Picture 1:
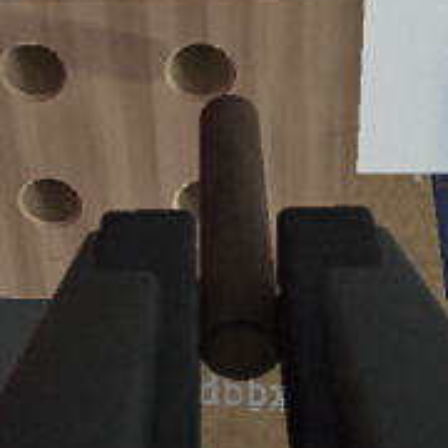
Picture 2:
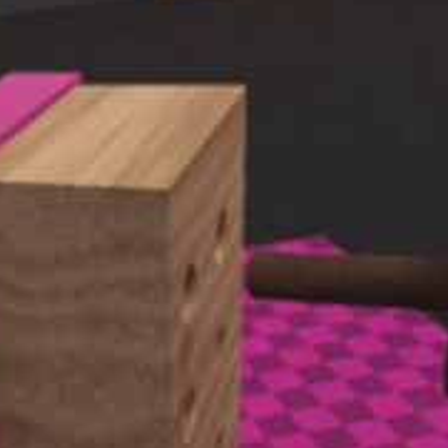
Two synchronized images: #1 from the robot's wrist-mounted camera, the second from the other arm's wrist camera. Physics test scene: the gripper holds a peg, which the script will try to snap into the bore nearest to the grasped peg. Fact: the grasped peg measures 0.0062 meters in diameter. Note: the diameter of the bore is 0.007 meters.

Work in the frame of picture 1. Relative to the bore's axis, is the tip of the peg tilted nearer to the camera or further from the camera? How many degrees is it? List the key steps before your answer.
If it were straight, the peg would be seen about 37° from end-on
It's seen about 35° from end-on
Its back end leans 37 - 35 = 2° nearer to the camera, so its tip points further from the camera
=> Further, 2°
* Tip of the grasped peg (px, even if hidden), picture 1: [229, 116]
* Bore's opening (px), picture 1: [200, 72]
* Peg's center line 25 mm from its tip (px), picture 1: [238, 306]
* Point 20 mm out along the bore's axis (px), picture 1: [191, 197]
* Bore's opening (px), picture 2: [189, 292]
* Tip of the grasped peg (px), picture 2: [250, 274]
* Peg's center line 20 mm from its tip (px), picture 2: [424, 284]
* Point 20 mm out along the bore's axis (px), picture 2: [351, 308]
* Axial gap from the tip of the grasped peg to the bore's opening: 7.7 mm
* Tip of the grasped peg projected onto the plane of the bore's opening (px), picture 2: [189, 269]
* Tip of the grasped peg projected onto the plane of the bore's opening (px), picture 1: [229, 73]
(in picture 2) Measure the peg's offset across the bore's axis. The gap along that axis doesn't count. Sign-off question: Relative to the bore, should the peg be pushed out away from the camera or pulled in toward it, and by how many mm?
Out away from the camera, 1.3 mm
